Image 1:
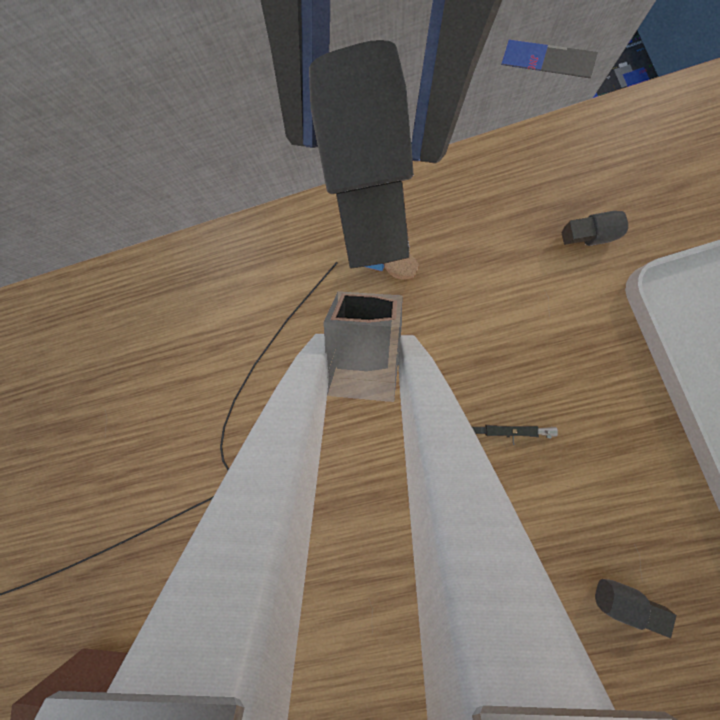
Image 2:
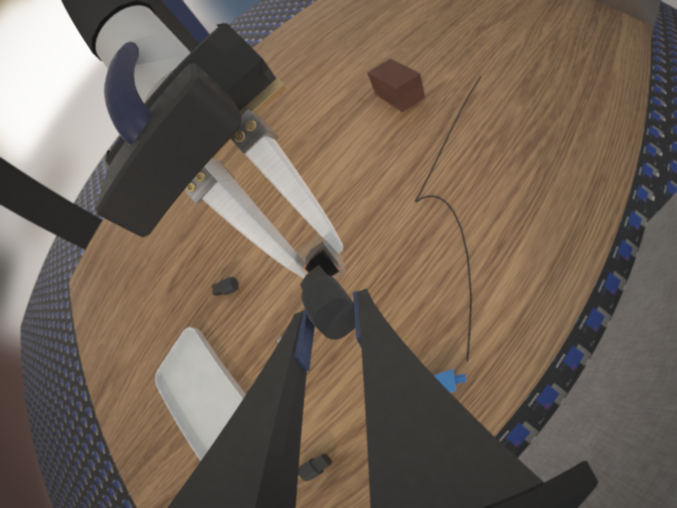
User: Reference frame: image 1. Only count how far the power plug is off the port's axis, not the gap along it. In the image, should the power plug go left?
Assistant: Yes

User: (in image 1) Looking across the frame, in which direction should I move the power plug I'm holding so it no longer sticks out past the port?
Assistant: To the left.

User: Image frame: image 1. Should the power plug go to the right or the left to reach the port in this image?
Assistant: The left

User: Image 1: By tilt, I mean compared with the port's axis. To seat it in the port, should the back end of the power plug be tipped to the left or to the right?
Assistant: right

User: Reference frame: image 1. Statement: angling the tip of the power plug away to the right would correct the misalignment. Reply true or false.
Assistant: false

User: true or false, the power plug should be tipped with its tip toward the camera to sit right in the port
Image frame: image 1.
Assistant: false

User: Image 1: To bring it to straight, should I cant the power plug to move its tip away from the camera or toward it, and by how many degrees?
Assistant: Tip away from the camera, 6.3°
